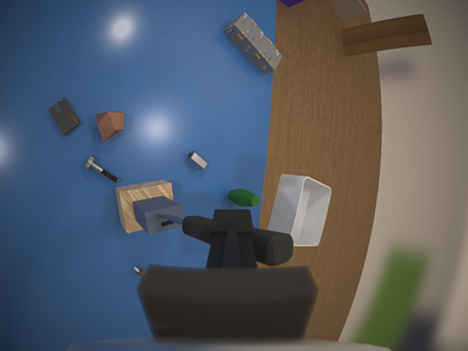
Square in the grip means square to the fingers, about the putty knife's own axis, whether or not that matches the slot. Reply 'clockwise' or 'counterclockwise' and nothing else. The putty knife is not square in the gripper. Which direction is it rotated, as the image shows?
clockwise
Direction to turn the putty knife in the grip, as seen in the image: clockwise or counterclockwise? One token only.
counterclockwise
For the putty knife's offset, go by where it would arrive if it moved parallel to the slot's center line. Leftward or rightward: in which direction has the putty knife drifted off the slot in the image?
Leftward
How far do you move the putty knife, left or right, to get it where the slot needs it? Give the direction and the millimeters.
6.9 mm right
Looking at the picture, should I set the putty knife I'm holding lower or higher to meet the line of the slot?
lower
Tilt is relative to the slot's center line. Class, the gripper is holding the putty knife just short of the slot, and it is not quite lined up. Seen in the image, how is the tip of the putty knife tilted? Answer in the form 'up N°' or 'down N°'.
down 7°
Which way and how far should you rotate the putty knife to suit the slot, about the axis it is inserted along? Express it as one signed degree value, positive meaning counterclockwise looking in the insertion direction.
+13°
